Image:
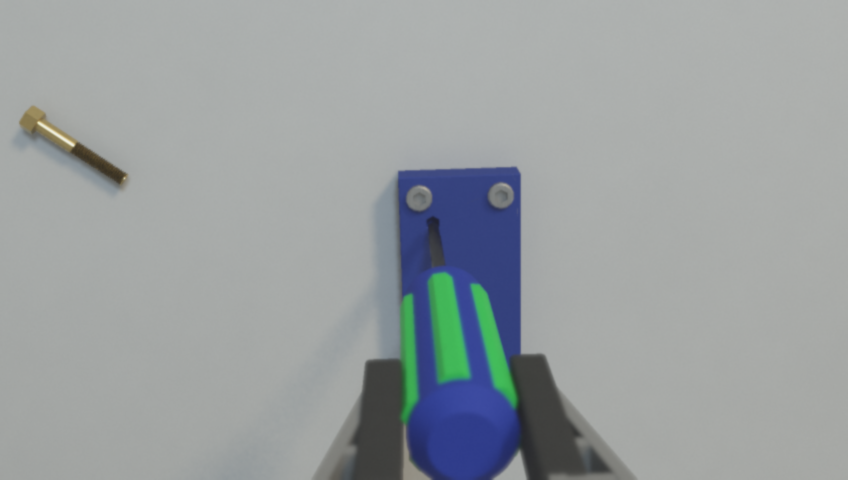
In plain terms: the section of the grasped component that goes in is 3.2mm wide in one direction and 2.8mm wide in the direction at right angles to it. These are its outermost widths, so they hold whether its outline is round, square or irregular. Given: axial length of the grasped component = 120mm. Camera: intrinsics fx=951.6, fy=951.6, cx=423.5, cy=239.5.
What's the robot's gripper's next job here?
It's lined up and straight, so guide it straight in.
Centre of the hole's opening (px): (432, 223)
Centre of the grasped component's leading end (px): (433, 227)
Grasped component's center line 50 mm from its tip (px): (442, 288)
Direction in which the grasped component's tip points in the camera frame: [-0.03, -0.28, 0.96]
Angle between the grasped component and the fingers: 1°
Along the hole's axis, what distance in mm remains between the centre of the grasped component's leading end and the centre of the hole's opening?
Can't tell exactly when looking along the axis: about 0 to 7 mm. A side view would help.
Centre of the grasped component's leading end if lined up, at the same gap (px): (433, 226)
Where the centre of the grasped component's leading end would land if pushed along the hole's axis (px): (432, 224)
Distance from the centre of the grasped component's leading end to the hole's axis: 0 mm
